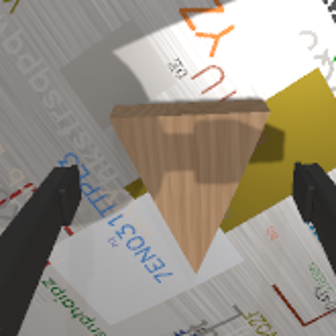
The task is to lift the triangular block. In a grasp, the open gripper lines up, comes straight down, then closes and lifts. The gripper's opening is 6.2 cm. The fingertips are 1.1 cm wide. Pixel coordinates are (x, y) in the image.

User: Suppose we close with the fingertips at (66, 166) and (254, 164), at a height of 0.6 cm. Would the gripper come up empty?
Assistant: No
